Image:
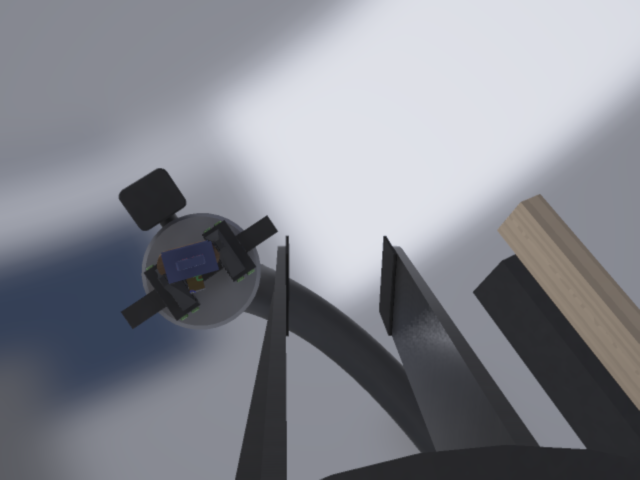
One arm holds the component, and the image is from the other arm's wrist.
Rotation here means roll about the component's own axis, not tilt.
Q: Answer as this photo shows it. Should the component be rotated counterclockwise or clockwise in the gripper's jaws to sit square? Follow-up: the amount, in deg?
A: 18° counterclockwise
